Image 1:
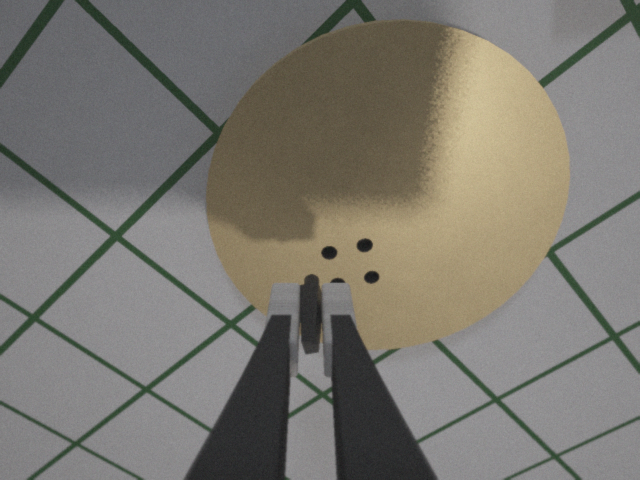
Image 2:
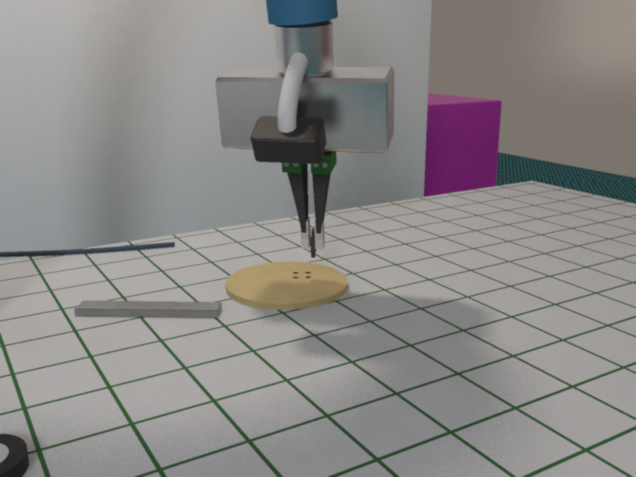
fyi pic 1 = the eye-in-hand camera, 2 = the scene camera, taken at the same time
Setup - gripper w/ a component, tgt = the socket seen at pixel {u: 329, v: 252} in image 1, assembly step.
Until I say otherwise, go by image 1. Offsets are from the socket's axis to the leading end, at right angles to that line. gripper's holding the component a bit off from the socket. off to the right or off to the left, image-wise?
to the left

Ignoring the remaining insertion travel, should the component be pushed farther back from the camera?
Yes.

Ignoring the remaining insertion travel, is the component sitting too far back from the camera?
No.

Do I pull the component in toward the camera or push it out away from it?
Push it out away from the camera, 4.5 mm.
